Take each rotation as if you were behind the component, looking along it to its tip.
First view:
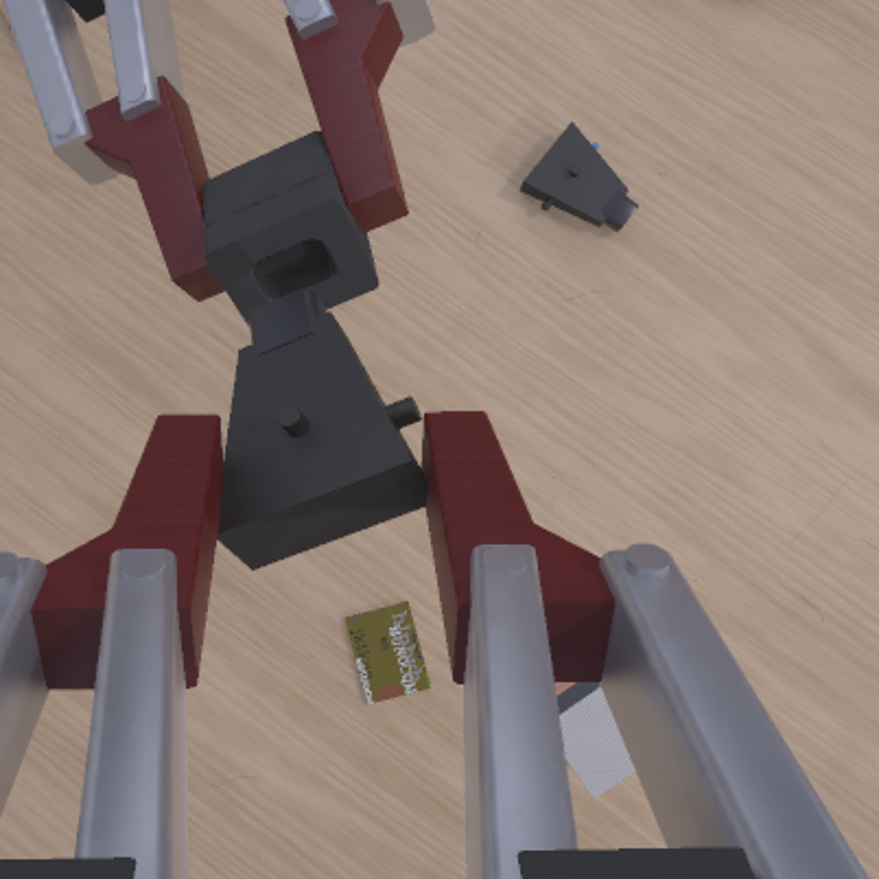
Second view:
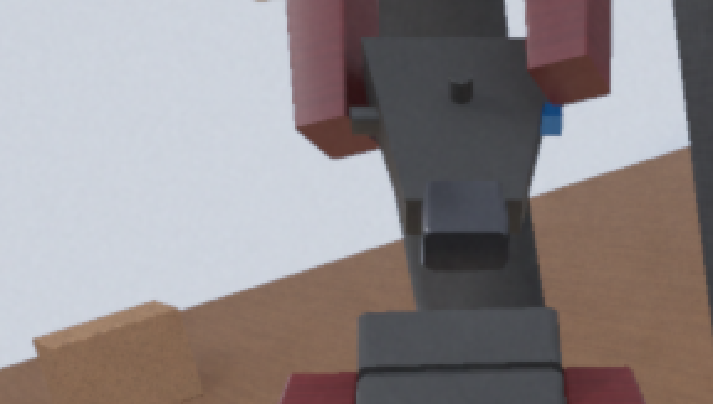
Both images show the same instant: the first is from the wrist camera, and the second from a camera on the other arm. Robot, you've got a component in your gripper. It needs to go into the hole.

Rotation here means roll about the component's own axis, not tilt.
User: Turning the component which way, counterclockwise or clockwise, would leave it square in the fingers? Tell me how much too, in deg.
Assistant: clockwise, 23°
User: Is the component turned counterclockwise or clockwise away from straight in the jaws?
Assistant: counterclockwise
